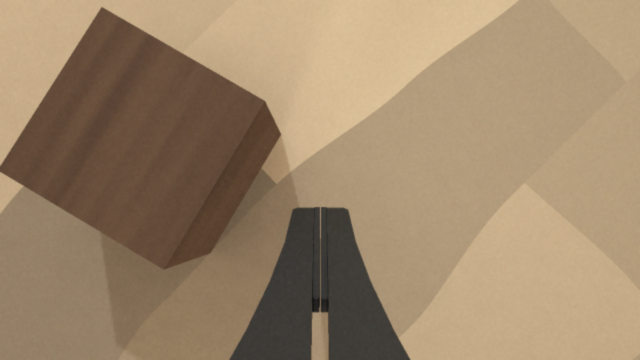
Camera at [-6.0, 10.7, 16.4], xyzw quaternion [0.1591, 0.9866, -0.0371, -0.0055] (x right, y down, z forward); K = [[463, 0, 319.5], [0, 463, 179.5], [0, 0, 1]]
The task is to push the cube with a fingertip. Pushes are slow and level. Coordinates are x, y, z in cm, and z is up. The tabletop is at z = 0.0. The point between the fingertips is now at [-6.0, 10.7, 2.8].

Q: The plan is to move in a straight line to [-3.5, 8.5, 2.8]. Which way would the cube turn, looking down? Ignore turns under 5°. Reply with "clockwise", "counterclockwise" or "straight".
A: straight
